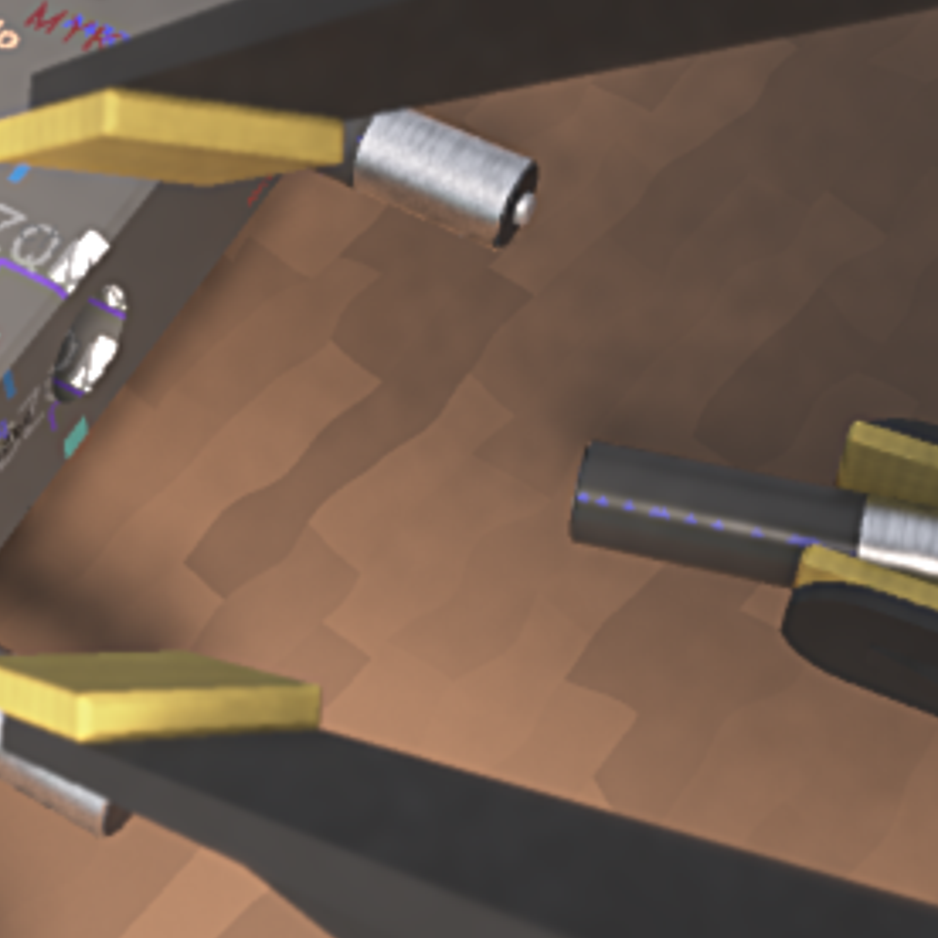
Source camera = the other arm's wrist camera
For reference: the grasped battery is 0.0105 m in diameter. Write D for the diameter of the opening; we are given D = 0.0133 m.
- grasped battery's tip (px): (579, 490)
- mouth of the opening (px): (89, 344)
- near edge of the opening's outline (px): (65, 335)
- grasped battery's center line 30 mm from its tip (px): (894, 554)
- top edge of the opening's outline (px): (117, 286)
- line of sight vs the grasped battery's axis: 85.0°
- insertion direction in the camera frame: [-0.85, -0.41, 0.33]
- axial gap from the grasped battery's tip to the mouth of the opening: 50.3 mm
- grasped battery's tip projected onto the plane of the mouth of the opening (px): (152, 289)

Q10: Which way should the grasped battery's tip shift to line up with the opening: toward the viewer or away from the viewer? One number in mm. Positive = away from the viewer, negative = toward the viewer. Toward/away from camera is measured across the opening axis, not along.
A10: -9.3

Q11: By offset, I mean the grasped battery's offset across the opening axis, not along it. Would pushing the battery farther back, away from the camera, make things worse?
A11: Yes

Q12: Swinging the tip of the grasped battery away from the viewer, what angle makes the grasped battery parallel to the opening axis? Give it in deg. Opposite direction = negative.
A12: 2.2

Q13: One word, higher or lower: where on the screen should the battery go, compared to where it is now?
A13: lower

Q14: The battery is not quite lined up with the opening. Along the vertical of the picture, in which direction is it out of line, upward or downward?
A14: Upward
